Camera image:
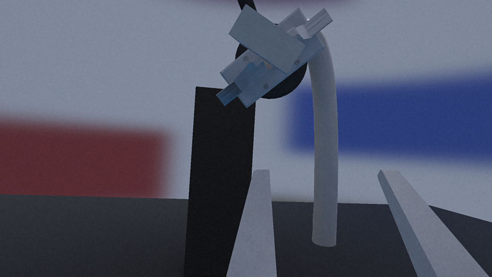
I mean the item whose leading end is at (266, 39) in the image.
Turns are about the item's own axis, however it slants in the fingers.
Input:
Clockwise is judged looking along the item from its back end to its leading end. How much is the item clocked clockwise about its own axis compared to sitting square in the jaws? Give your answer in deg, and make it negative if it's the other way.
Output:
19
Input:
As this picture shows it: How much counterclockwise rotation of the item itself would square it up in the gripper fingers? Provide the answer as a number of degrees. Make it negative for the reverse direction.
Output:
-19
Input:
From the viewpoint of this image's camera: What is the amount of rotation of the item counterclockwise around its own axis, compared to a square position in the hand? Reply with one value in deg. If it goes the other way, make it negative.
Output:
19
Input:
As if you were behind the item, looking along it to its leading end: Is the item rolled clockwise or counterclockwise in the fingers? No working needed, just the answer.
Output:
clockwise
